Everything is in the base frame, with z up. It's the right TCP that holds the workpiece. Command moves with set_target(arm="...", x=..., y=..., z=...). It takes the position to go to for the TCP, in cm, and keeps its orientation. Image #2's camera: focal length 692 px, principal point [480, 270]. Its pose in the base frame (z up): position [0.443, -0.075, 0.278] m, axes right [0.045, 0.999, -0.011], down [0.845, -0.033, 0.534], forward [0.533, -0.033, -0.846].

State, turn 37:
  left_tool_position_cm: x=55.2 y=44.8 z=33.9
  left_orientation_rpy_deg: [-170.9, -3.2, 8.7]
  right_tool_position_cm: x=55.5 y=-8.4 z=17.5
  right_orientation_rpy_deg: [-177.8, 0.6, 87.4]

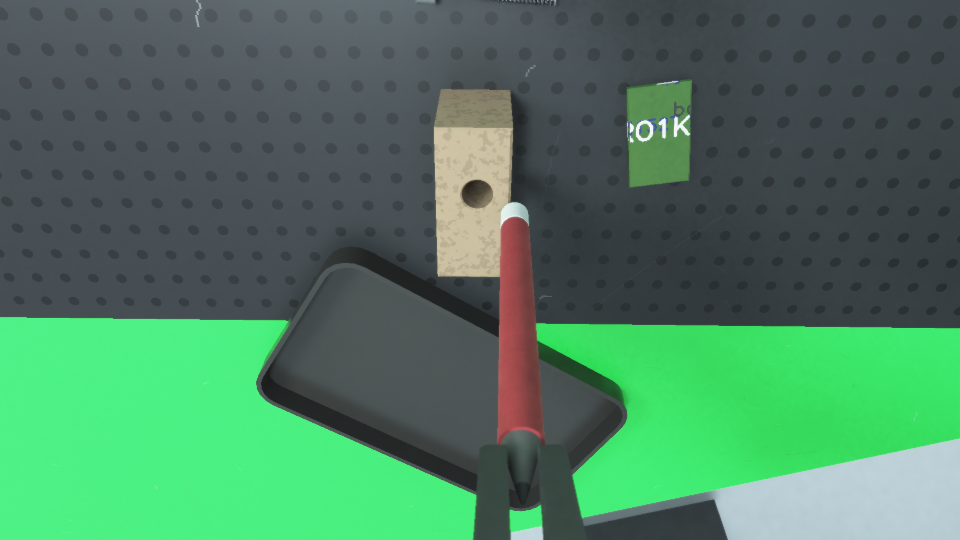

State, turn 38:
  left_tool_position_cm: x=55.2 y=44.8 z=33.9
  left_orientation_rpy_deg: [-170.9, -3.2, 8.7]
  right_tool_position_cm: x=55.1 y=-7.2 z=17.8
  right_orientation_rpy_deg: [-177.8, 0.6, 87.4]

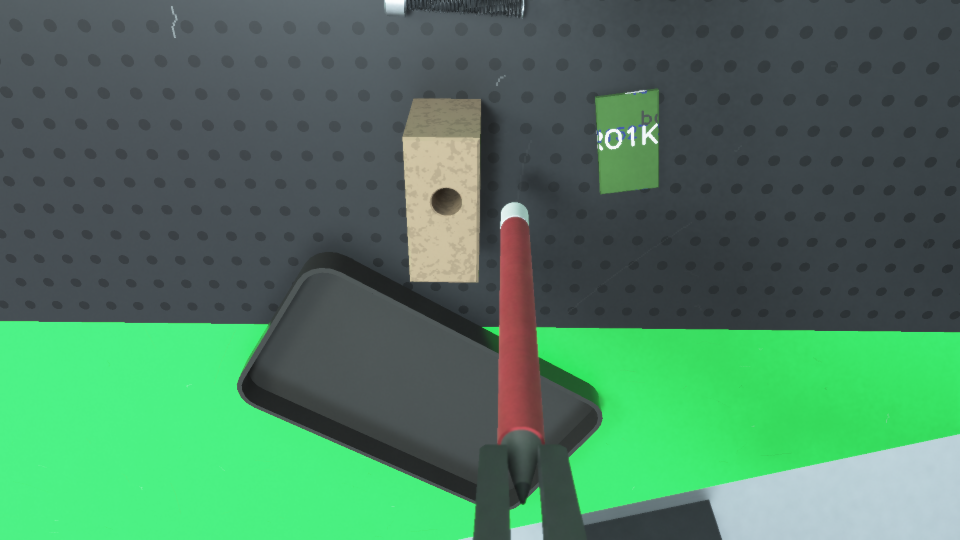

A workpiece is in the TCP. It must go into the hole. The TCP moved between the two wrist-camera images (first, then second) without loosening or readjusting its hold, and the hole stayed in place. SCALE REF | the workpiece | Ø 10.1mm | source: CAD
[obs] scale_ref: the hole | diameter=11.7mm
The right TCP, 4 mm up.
set_target(arm="right", x=55.1, y=-7.2, z=18.2)
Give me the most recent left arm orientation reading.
[-170.9, -3.2, 8.7]
